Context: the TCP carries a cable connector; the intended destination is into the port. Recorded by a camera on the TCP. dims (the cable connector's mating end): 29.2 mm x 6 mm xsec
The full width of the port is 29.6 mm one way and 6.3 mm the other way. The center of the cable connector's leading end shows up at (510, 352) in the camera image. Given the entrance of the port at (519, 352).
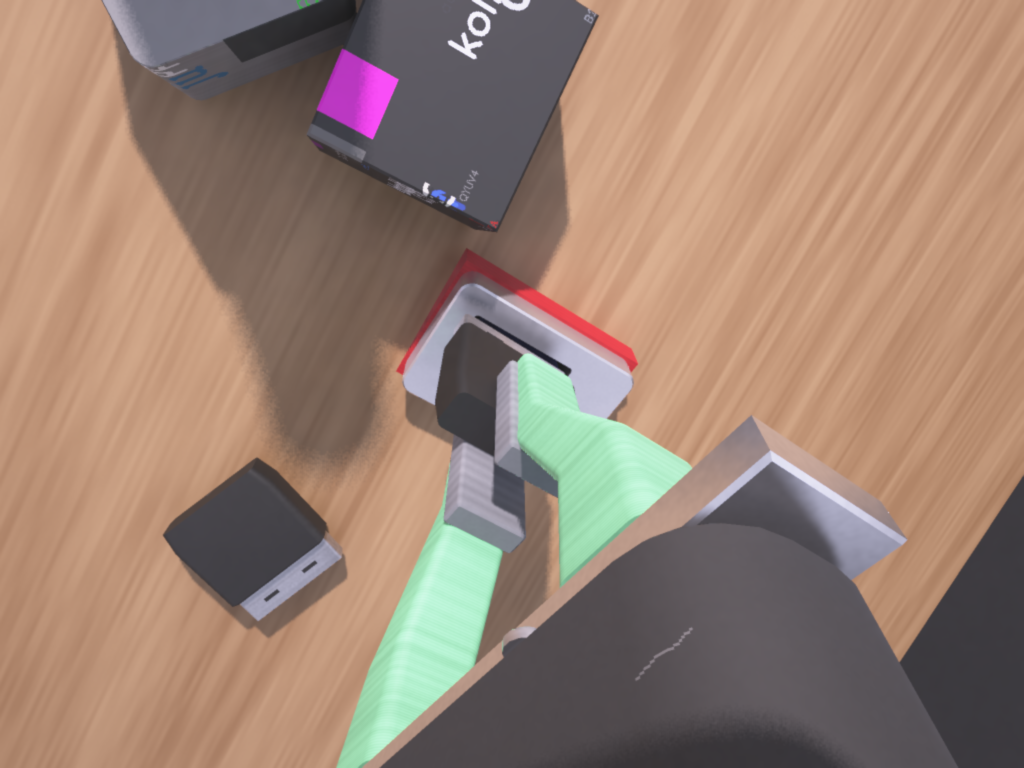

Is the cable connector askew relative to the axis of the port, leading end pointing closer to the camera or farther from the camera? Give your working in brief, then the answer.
If it were straight, the cable connector would be seen about 27° from end-on
It's seen about 30° from end-on
Its tail end leans 30 - 27 = 3° farther from the camera, so its leading end points closer to the camera
Answer: Closer
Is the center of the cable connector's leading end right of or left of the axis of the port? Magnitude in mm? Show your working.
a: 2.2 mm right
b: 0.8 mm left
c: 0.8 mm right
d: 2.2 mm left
Leading end at (510, 352), port at (519, 352)
Gap along the axis ≈ 7.5 mm
Pushed straight in, it lands at (509, 339)
Its miss has a component of 8.7 px left
Scale that way ≈ 3.94 px/mm
Offset = 8.7 / 3.94 = 2.2 mm
Answer: d
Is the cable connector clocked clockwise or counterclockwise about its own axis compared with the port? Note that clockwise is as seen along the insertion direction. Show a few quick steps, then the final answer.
Across its leading end, its midline runs from (459, 321) to (558, 381)
Matched to the port, that would run from (458, 322) to (559, 380)
So it's rolled about 2° clockwise
Answer: Clockwise
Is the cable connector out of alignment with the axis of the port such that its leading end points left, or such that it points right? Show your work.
Leading end at (510, 352)
10 mm back along its center line: (510, 374)
If it were straight, that would be at (511, 372)
The difference has a component of 1.6 px left
At about 4.36 px/mm, that's 1.6 / 4.36 = 0.4 mm
Its tail end leans asin(0.4 / 10) = 2° that way, so its leading end points right
Answer: Right
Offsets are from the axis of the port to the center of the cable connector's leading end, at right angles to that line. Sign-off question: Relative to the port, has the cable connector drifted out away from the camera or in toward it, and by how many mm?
In toward the camera, 3.9 mm
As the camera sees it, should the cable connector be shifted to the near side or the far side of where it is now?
the far side
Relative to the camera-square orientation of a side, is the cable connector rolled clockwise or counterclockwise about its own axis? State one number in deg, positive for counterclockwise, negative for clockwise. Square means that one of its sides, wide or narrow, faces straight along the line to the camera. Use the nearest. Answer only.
-35
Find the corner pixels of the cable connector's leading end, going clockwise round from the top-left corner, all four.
(466, 311), (565, 373), (551, 390), (452, 330)
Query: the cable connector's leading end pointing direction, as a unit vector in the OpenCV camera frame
[0.00, -0.54, 0.84]
